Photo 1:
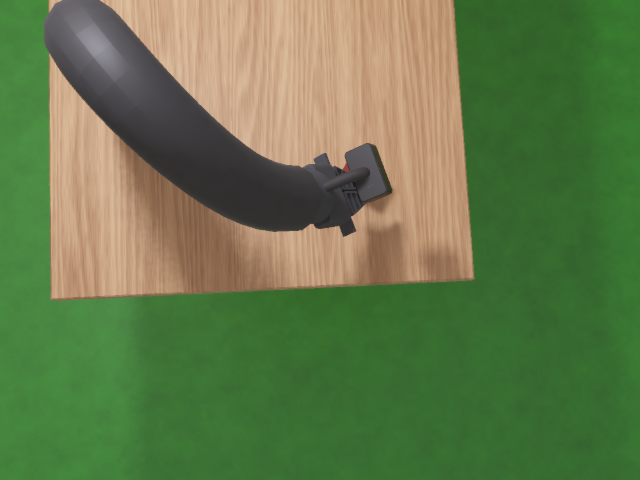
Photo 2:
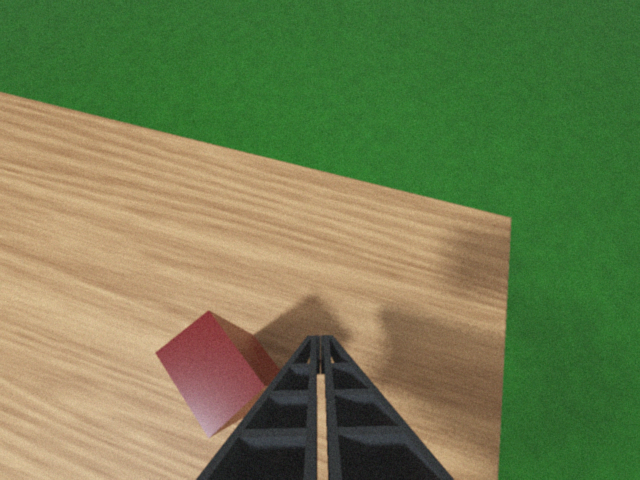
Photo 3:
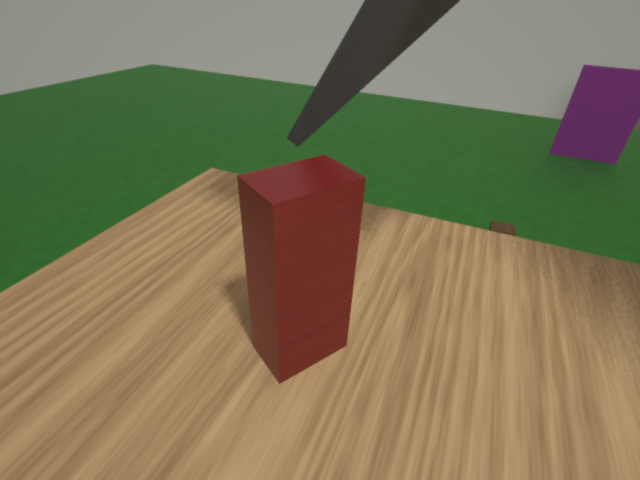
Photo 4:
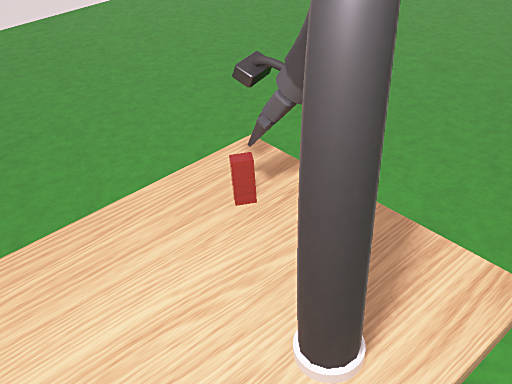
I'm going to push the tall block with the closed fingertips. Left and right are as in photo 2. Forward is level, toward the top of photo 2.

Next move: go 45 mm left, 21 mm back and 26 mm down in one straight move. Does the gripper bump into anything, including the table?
Yes
